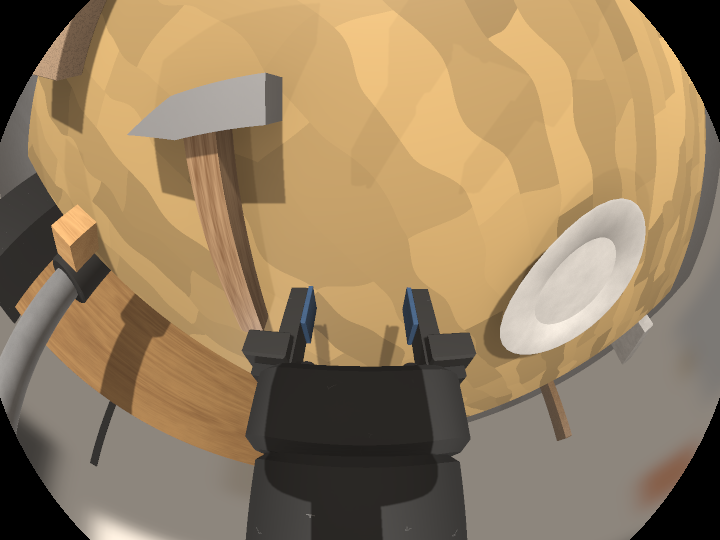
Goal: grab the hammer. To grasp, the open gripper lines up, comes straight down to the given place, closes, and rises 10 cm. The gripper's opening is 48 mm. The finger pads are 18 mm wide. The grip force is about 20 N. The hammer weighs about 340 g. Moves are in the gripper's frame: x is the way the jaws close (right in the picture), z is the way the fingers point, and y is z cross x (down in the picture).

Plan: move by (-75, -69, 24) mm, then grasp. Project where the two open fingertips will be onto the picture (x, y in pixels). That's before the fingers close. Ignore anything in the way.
(186, 172) and (257, 159)

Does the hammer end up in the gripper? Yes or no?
Yes

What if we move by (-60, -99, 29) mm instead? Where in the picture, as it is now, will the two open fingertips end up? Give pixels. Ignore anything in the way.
(202, 114) and (285, 96)

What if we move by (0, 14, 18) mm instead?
(321, 293) and (397, 294)

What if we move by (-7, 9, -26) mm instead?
(297, 346) and (394, 348)
